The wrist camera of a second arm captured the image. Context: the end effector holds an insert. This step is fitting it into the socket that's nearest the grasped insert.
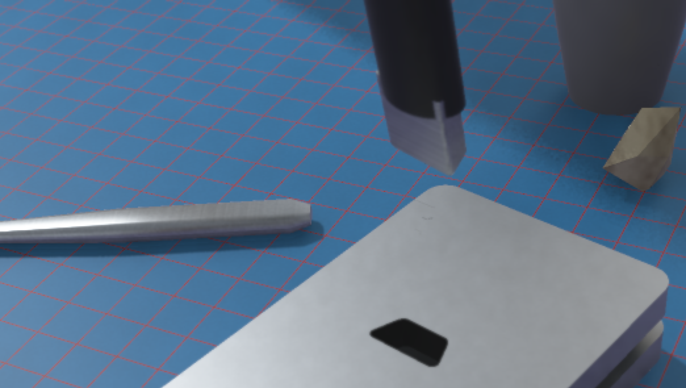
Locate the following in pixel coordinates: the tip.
(433, 150)
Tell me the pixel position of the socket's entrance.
(413, 339)
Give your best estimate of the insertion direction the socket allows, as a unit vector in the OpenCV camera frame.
[0.07, 0.76, 0.65]
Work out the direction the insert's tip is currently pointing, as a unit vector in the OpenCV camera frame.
[0.16, 0.67, 0.73]
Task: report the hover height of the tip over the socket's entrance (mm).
30 mm
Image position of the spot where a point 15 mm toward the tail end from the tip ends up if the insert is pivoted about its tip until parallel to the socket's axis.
(427, 55)
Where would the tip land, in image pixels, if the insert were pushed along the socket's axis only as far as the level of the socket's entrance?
(442, 312)
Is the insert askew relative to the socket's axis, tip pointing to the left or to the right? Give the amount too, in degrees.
Right, 5.5 deg
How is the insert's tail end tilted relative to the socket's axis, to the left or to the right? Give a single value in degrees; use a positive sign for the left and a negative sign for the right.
5.5
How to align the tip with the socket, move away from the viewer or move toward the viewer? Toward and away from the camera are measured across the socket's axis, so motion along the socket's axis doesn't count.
Toward
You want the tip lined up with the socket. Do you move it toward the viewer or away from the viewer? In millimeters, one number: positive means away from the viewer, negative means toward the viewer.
-6
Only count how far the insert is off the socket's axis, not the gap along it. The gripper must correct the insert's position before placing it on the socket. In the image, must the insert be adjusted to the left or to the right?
To the left
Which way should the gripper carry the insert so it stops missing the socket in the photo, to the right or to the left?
It should carry it to the left.
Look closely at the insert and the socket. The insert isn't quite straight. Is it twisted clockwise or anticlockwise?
clockwise
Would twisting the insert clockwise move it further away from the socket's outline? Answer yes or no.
Yes
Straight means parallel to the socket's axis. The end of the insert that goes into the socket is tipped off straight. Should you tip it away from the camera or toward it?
toward
